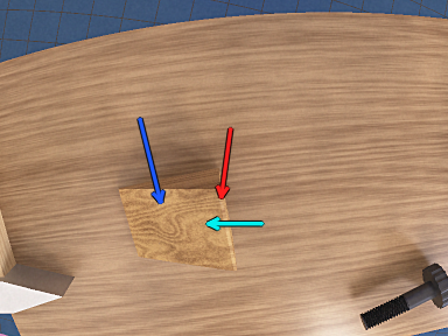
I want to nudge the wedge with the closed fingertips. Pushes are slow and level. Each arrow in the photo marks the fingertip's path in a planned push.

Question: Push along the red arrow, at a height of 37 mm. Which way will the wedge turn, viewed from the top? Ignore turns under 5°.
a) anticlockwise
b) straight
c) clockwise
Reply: c
